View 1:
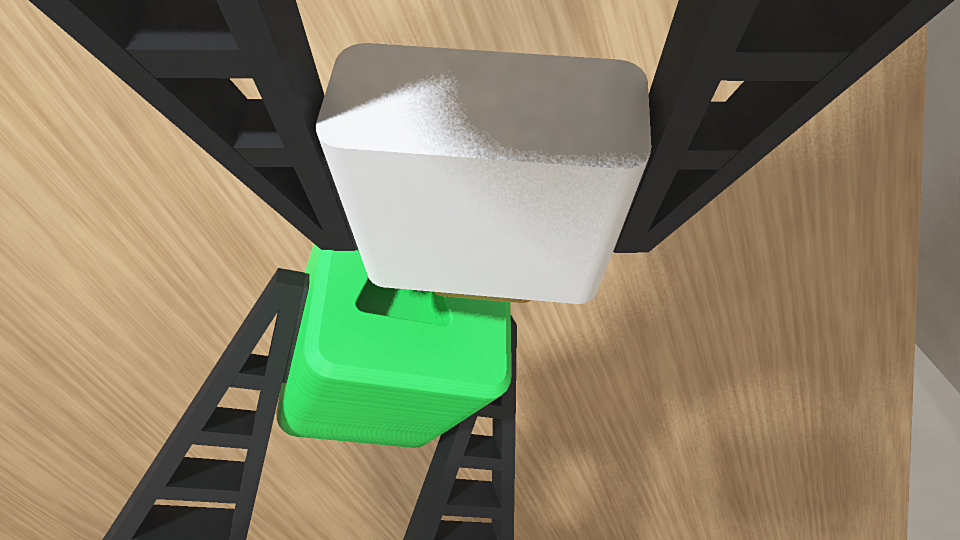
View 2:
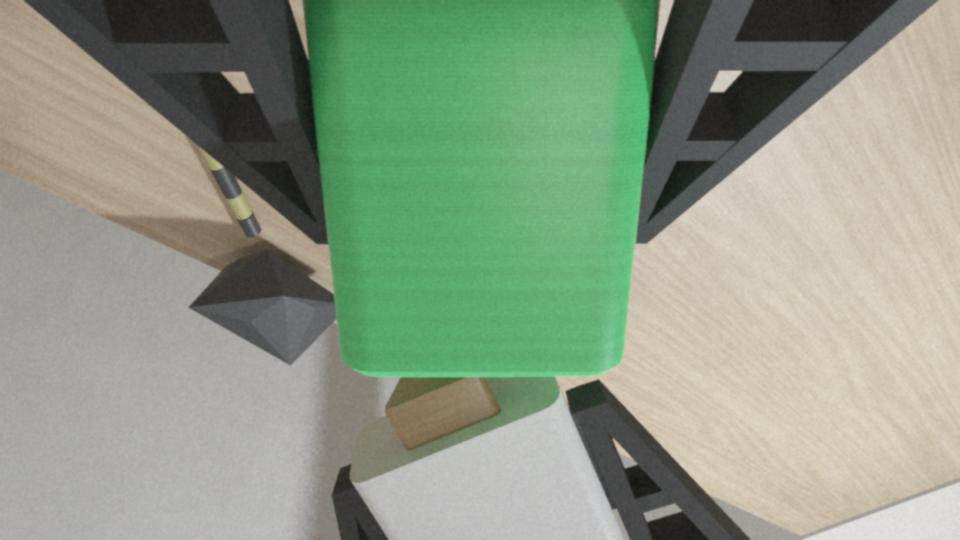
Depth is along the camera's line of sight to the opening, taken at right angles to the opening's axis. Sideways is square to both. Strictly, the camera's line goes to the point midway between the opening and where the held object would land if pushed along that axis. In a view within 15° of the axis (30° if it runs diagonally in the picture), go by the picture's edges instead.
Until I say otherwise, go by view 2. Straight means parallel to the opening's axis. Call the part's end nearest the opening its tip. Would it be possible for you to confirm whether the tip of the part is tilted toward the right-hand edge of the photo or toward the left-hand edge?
It is tilted toward the left-hand edge.

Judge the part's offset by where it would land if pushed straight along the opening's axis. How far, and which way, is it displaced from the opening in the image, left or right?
11 mm left

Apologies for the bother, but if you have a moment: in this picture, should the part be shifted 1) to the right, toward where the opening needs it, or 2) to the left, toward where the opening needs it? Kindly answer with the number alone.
1

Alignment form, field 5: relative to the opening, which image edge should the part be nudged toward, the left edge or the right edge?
Right edge

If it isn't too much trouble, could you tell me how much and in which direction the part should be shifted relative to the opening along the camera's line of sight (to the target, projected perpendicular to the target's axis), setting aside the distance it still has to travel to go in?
1 mm toward the camera
